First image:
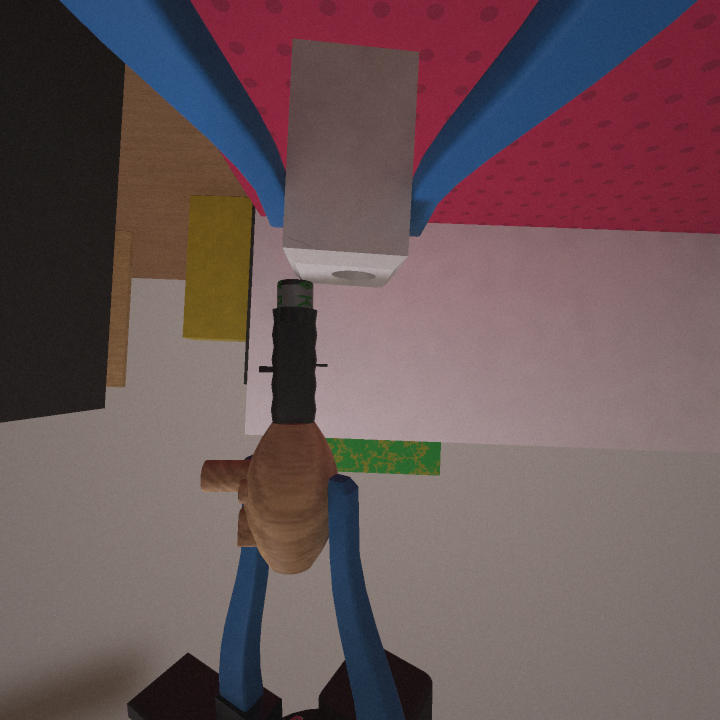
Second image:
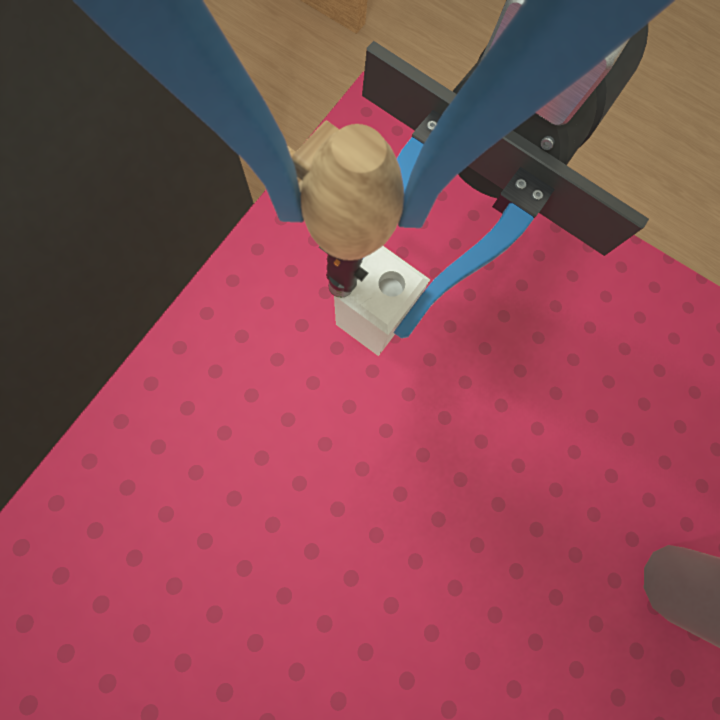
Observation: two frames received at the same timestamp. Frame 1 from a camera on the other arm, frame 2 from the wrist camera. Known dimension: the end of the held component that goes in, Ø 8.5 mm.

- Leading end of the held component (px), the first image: [295, 282]
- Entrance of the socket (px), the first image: [353, 275]
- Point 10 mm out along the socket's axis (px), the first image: [351, 323]
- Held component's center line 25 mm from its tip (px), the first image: [294, 388]
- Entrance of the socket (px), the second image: [391, 283]
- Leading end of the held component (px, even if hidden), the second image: [340, 286]
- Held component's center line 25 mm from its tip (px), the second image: [345, 252]
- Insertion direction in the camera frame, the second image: [-0.04, 0.18, 0.98]
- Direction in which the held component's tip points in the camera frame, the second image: [-0.10, 0.19, 0.98]
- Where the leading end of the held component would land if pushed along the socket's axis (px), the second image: [340, 286]
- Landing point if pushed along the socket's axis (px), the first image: [295, 281]

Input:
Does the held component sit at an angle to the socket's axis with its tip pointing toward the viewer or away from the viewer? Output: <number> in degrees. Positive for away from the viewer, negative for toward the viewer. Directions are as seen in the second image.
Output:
-1.0

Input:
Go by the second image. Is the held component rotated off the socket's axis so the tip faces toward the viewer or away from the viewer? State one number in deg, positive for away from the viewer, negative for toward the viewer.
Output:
-1.0

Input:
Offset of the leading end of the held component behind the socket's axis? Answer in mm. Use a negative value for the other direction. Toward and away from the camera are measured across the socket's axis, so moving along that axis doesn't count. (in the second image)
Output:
-3.9

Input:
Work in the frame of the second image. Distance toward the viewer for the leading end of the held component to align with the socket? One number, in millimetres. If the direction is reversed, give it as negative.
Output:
-3.9

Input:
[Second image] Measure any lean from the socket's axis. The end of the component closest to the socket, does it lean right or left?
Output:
It leans left.

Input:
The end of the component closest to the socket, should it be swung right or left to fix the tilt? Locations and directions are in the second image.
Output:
It should be swung right.

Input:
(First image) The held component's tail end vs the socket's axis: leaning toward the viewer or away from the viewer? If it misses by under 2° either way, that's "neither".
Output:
Toward

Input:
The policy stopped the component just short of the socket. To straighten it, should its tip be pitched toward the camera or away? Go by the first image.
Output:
Its tip should be pitched toward the camera.
